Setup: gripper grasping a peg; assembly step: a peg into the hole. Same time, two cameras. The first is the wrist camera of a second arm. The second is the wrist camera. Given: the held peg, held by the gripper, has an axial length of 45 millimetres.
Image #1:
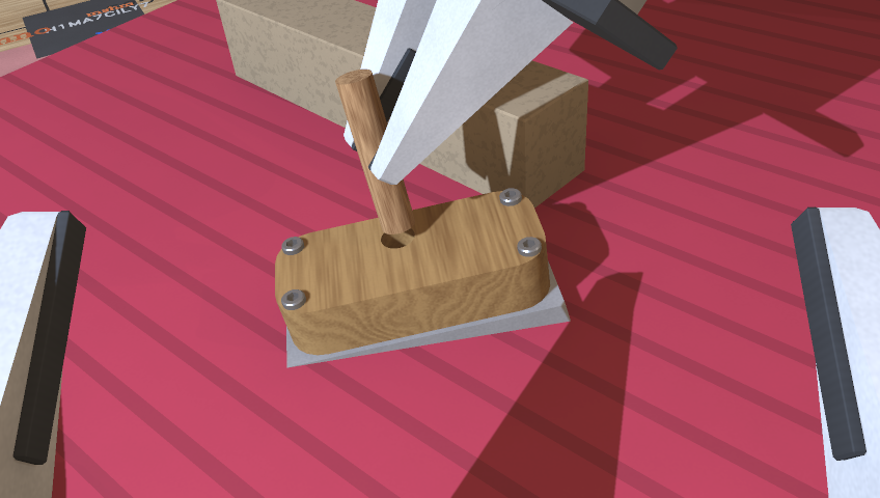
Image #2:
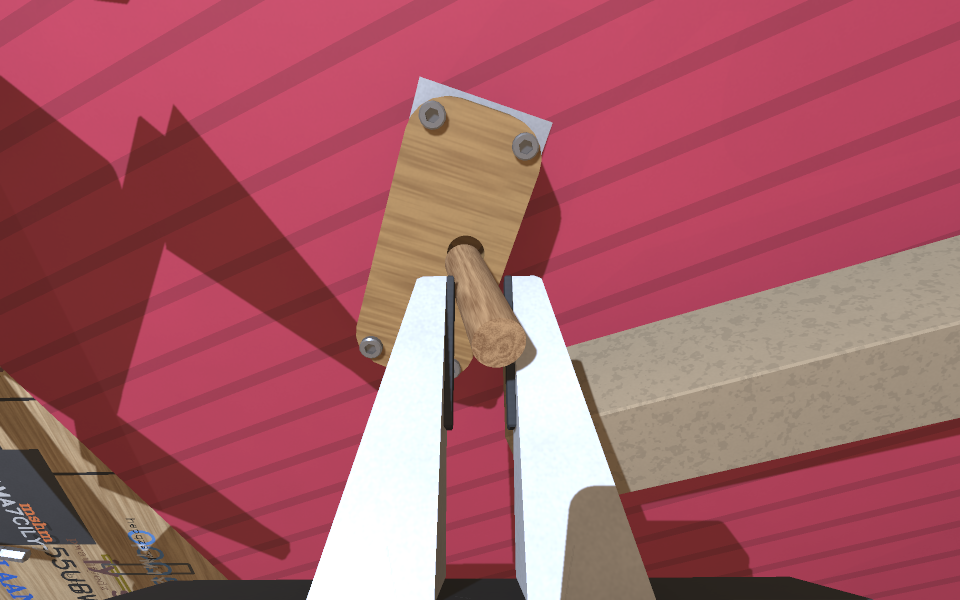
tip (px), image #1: [398, 225]
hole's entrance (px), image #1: [397, 237]
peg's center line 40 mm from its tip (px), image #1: [359, 95]
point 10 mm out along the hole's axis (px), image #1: [390, 210]
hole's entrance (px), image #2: [465, 253]
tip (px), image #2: [463, 262]
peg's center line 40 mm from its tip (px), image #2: [493, 330]
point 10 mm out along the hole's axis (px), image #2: [464, 265]
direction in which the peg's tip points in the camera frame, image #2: [-0.17, -0.38, 0.91]
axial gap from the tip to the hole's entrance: 4.4 mm
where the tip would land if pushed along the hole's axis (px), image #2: [464, 257]
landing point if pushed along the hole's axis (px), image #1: [401, 236]
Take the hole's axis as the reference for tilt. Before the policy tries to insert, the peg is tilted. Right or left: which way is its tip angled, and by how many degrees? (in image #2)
Left, 10 degrees
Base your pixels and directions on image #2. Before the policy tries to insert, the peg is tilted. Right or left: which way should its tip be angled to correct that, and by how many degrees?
Right, 10 degrees
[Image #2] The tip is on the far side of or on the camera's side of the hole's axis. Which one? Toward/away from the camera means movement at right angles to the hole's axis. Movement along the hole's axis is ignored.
far side
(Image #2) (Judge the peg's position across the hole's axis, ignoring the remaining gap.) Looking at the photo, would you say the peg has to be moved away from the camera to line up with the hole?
No
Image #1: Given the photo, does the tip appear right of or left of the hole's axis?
right
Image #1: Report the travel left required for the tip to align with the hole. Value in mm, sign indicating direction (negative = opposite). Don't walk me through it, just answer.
1.1
